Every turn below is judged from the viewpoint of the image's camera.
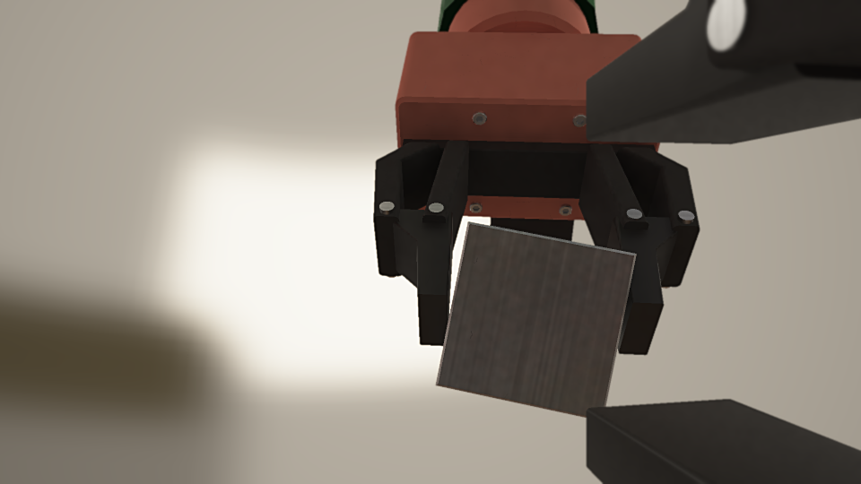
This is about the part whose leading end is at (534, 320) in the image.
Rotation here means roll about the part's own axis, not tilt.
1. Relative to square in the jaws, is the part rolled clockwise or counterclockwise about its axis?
clockwise
